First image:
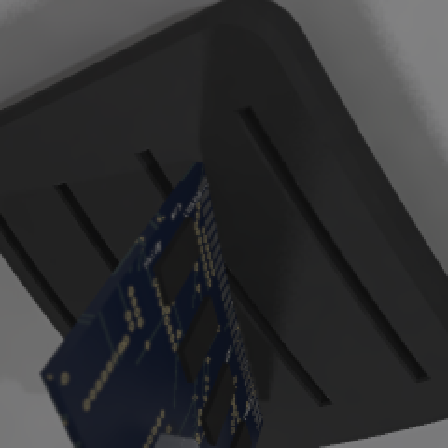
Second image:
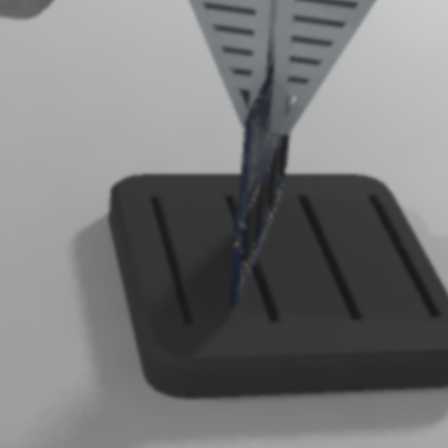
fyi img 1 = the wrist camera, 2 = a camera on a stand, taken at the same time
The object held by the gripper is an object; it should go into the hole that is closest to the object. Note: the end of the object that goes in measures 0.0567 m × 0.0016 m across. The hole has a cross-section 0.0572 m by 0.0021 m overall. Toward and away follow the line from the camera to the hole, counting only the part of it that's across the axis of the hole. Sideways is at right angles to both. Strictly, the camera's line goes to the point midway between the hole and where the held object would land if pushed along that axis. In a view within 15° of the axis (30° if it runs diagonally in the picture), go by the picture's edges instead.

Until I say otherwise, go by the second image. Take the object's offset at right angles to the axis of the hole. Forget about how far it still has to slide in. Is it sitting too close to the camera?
No
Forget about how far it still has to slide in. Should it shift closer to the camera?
Yes
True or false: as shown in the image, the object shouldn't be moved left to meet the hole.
False
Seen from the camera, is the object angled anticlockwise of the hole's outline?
No
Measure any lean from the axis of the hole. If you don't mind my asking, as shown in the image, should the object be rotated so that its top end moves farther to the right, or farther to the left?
Its top end should move 1.8° farther to the right.
